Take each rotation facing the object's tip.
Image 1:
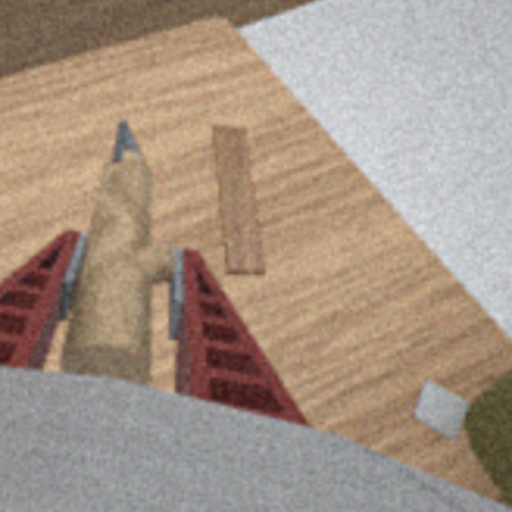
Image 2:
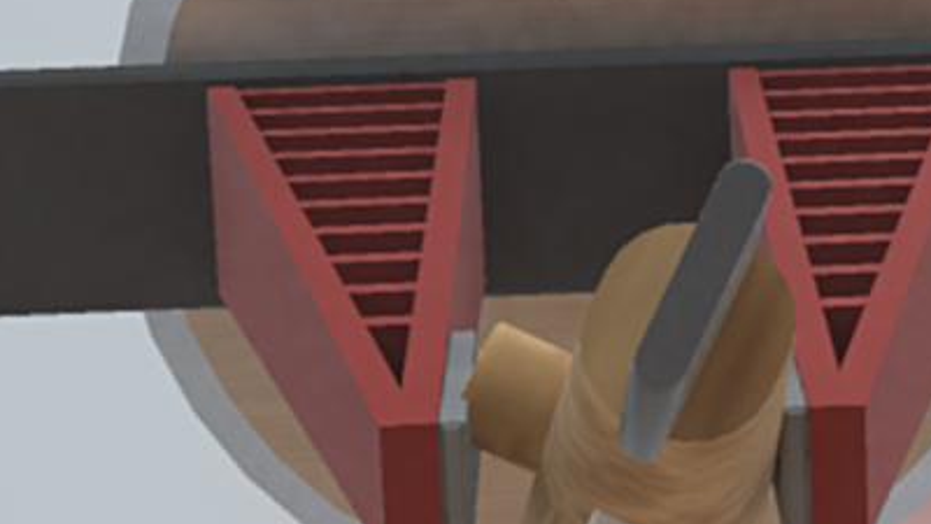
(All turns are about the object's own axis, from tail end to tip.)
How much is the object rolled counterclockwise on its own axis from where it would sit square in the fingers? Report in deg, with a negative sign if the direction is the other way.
-27.0

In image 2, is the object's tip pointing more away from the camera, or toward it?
Toward
